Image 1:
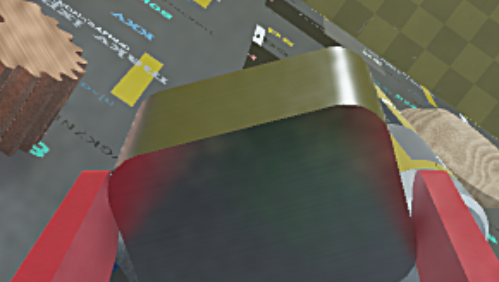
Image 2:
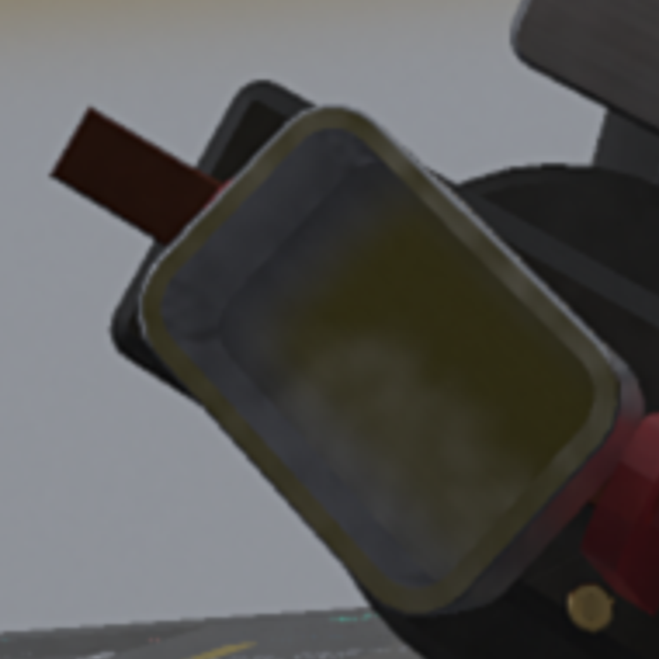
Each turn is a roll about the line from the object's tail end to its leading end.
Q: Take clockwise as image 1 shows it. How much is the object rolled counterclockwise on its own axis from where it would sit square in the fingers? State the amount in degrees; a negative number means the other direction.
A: 15
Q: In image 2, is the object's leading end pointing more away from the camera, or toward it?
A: Toward
